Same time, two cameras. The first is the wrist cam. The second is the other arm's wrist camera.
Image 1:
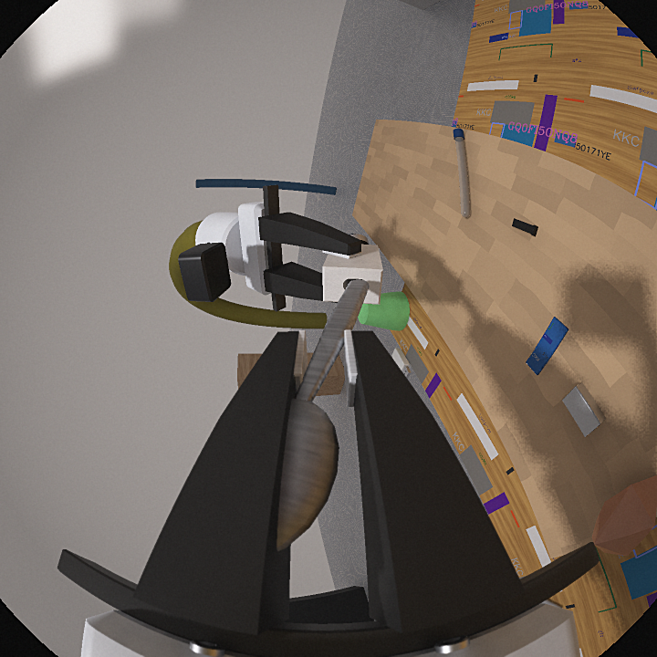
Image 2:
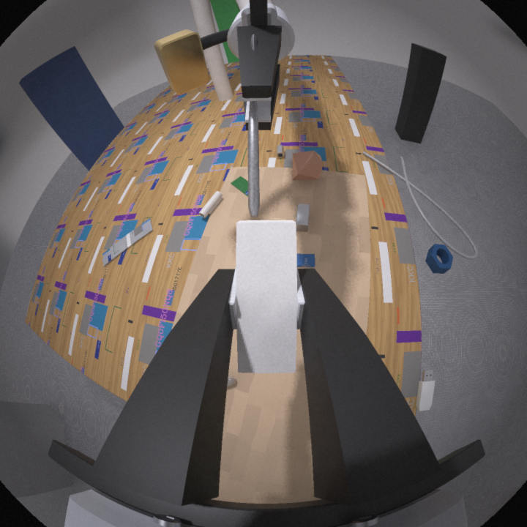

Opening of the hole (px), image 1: [355, 285]
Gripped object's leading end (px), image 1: [360, 282]
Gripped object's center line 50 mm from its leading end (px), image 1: [336, 332]
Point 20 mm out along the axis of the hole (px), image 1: [354, 301]
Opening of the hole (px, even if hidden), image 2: [264, 230]
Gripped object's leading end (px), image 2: [254, 216]
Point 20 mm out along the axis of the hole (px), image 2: [264, 188]
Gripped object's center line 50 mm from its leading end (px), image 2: [253, 122]
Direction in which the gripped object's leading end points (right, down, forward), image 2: [0.02, 1.00, 0.10]
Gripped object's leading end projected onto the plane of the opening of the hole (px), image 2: [254, 231]
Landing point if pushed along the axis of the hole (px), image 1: [360, 277]
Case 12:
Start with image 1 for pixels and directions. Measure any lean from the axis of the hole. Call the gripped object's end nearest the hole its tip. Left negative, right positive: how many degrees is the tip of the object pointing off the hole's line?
9°
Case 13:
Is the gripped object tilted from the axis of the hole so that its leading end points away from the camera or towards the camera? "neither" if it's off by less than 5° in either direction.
neither
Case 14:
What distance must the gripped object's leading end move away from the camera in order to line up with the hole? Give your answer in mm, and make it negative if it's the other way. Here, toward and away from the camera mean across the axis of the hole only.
5.0
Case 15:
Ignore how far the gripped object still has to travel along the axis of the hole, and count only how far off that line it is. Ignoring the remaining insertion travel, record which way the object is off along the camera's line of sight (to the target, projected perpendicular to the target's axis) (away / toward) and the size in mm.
Toward, 5.0 mm
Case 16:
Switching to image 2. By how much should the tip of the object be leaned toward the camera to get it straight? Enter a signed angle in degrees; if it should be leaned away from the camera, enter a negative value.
9°
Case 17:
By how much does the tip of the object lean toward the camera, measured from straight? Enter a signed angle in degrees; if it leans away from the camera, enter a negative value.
-9°
